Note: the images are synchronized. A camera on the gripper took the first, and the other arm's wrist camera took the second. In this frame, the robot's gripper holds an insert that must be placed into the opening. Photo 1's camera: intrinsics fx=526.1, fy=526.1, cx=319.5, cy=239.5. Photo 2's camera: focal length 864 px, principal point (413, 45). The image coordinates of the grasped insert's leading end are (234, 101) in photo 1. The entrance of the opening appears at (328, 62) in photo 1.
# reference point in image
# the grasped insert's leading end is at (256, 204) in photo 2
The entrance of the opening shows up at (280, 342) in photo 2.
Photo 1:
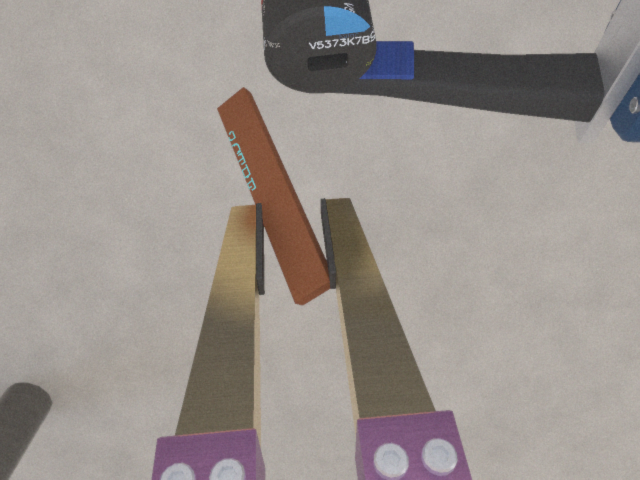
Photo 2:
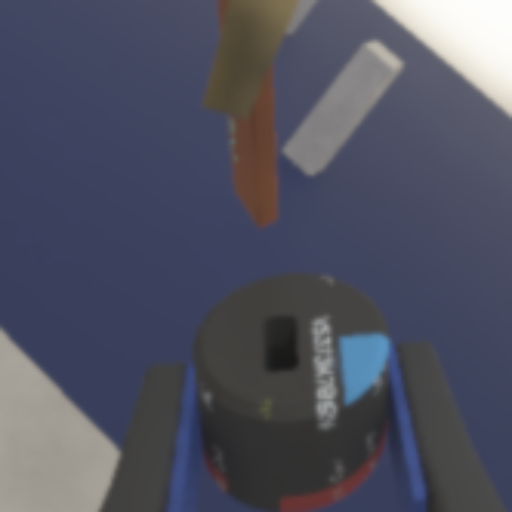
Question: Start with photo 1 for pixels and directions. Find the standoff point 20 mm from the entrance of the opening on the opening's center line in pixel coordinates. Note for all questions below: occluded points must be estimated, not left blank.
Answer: (334, 113)
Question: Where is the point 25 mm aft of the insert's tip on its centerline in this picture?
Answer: (260, 162)
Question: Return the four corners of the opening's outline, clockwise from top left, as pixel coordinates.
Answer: (306, 57), (348, 52), (348, 66), (308, 71)
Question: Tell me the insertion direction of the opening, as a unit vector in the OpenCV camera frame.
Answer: [-0.09, -0.89, 0.45]
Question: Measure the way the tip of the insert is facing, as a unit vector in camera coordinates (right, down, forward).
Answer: [-0.37, -0.82, 0.44]
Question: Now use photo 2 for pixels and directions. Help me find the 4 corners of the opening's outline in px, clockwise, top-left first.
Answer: (263, 317), (296, 314), (299, 369), (263, 373)
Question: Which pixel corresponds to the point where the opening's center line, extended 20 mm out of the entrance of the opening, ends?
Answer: (276, 252)
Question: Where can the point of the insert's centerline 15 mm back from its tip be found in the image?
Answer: (253, 156)
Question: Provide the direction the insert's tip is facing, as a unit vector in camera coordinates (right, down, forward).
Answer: [-0.09, 0.72, 0.69]
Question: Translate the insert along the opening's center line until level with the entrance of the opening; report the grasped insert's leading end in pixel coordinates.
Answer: (257, 233)
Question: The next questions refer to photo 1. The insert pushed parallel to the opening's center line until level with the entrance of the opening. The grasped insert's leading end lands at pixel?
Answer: (233, 83)
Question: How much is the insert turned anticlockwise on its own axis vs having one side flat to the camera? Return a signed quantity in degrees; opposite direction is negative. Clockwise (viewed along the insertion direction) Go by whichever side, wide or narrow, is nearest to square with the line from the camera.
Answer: 23
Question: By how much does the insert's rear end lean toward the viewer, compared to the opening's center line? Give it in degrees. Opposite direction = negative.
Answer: 2
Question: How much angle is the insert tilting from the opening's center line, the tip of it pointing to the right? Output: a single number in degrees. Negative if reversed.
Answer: -17
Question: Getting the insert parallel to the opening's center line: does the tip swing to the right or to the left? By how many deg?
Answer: 17° right
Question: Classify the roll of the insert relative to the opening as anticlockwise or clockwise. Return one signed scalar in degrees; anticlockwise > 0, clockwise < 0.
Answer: 27
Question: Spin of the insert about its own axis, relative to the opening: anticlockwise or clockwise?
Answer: Anticlockwise
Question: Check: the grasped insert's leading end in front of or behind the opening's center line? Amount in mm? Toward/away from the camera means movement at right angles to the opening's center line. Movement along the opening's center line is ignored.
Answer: 6 mm behind
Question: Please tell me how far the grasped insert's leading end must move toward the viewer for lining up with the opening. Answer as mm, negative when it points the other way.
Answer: 6
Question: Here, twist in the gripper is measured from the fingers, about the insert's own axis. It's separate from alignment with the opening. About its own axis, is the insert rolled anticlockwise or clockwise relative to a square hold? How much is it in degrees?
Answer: 31° anticlockwise
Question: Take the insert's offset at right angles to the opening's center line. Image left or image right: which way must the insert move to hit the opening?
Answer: Image right
